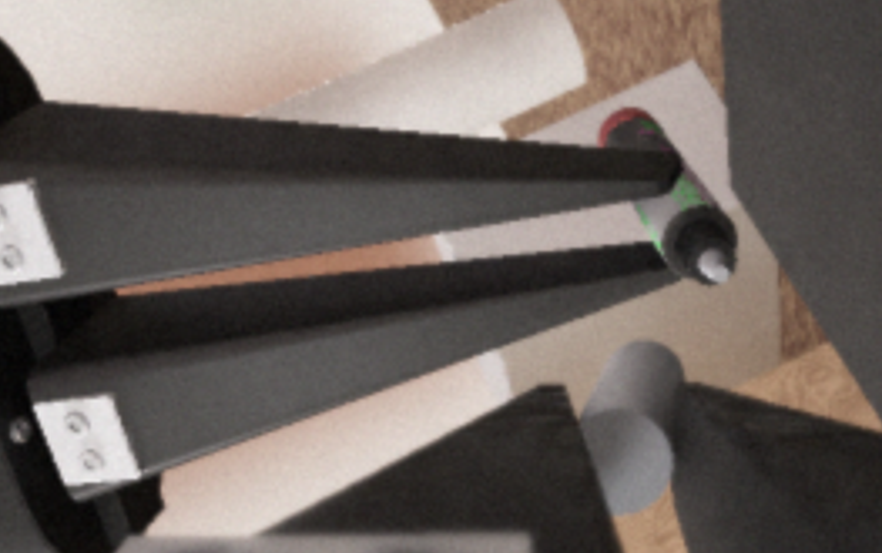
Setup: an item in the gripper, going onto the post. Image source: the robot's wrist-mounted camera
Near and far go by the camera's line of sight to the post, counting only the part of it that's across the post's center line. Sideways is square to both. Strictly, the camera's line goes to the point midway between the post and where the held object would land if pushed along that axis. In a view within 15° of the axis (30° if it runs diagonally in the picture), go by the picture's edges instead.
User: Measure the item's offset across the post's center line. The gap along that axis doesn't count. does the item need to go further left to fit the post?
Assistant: no
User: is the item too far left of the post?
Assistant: yes
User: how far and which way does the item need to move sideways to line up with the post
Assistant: 16.6 mm right
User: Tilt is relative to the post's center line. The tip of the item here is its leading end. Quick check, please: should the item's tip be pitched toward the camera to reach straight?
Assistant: Yes
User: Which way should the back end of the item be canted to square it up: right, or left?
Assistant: It should be canted right.
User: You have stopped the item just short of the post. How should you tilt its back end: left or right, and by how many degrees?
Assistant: Right, 5°
